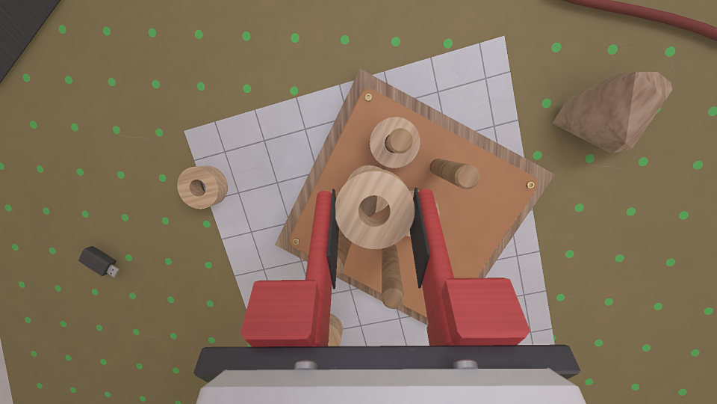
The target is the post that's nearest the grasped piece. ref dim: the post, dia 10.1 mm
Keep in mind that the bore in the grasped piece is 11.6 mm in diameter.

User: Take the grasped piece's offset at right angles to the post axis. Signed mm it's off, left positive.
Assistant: -5 mm

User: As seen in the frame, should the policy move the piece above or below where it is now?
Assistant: Below

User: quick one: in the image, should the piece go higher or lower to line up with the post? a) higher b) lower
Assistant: b

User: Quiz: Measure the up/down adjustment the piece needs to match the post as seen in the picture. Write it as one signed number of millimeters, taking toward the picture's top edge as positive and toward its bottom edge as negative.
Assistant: -2 mm
